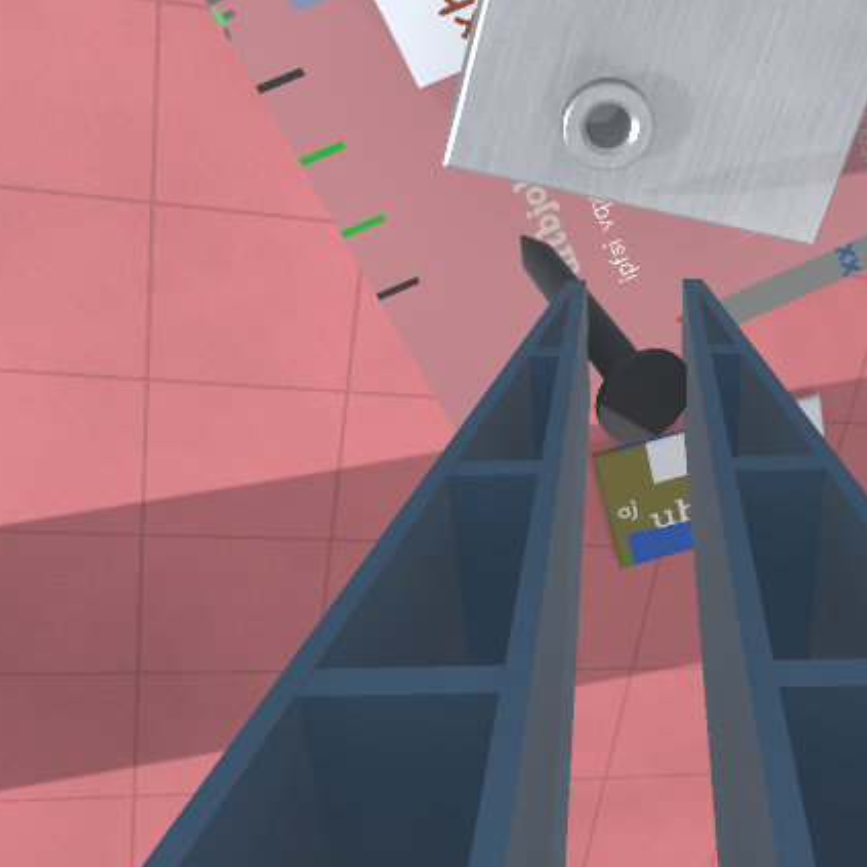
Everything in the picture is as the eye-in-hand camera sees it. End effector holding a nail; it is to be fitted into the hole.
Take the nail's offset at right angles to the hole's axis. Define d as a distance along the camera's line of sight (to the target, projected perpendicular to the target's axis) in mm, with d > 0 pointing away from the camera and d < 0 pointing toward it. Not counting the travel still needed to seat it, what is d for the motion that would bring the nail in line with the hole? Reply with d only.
-11.9
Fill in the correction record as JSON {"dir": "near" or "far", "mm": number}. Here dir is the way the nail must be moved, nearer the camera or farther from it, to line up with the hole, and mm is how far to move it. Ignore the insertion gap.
{"dir": "near", "mm": 11.9}
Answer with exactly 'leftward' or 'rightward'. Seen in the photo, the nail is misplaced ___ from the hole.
leftward
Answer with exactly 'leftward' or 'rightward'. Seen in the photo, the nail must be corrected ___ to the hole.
rightward
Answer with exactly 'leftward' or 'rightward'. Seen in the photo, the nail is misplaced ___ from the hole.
leftward
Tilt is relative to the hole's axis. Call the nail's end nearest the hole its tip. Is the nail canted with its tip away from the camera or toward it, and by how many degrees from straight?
Tip toward the camera, 5°
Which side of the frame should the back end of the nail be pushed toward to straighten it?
Left
